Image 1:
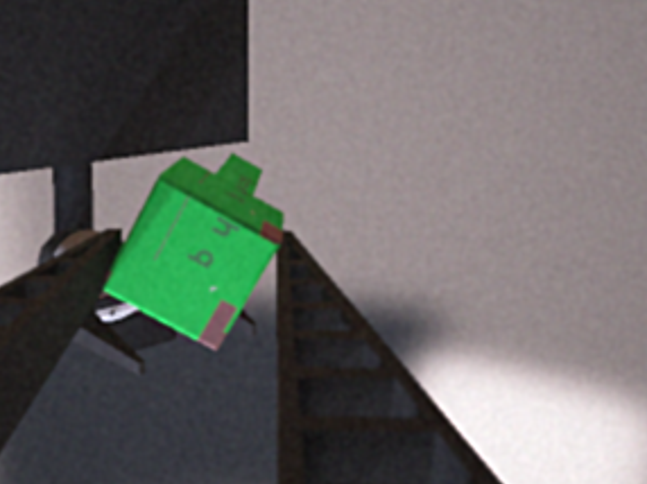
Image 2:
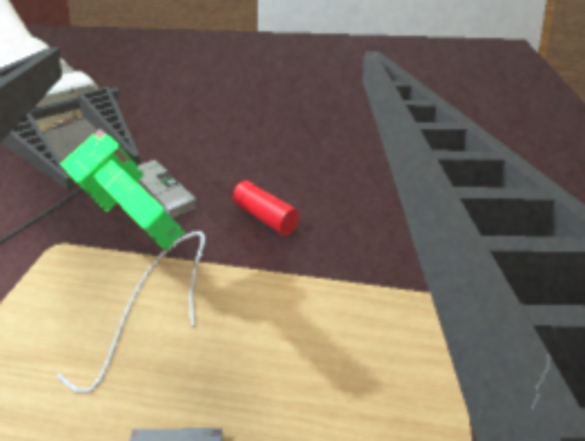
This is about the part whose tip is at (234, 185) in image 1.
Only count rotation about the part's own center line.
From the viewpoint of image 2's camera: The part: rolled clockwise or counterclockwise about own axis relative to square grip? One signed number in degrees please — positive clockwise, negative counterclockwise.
-29
